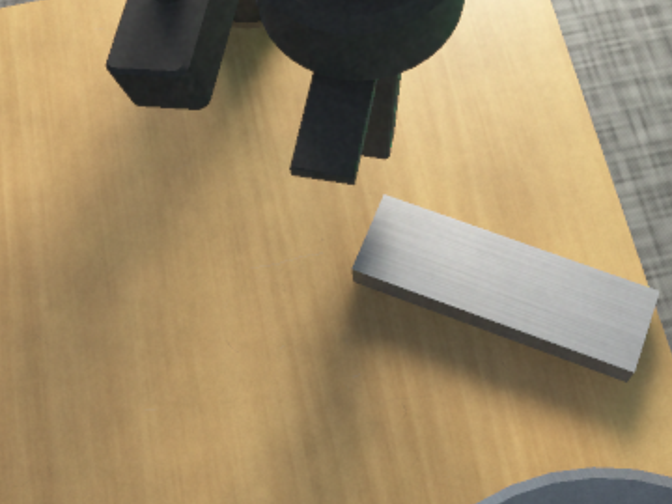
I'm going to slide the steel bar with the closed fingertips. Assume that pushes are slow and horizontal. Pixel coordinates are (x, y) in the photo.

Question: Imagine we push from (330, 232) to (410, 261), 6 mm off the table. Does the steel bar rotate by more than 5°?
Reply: No
